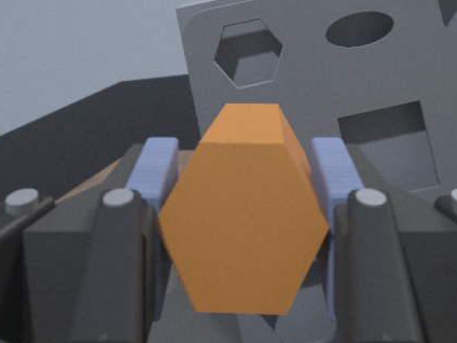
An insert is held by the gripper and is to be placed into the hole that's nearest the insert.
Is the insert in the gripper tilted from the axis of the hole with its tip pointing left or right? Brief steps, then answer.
Tip at (251, 151)
50 mm back along its center line: (241, 220)
If it were straight, that would be at (251, 271)
The difference has a component of 10.0 px left
At about 6.05 px/mm, that's 10.0 / 6.05 = 1.7 mm
Its back end leans asin(1.7 / 50) = 2° that way, so its tip points right
=> Right
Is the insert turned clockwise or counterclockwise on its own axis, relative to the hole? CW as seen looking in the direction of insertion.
Clockwise
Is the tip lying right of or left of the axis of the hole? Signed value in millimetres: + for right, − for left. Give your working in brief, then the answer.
Tip at (251, 151), hole at (248, 53)
Gap along the axis ≈ 91.6 mm
Pushed straight in, it lands at (252, 74)
Its miss has a component of 3.5 px right
Scale that way ≈ 2.14 px/mm
Offset = 3.5 / 2.14 = 1.6 mm
=> 1.6
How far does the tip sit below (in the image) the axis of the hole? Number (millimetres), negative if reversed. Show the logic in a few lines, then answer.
Tip at (251, 151), hole at (248, 53)
Gap along the axis ≈ 91.6 mm
Pushed straight in, it lands at (252, 74)
Its miss has a component of 21.1 px down in the image
Scale that way ≈ 2.18 px/mm
Offset = 21.1 / 2.18 = 9.7 mm
=> 9.7
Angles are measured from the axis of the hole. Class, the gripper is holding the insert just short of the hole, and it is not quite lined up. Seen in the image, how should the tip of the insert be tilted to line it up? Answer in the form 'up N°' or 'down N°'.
up 9°
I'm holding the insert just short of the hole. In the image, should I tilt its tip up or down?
Up
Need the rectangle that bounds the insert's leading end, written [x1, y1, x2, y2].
[202, 103, 301, 202]
